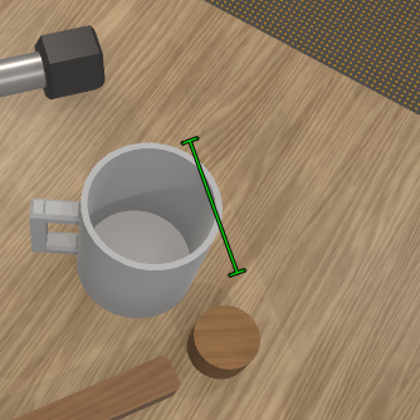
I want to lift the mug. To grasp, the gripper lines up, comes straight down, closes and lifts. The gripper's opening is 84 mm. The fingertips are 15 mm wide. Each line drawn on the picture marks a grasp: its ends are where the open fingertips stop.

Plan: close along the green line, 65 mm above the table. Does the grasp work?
No
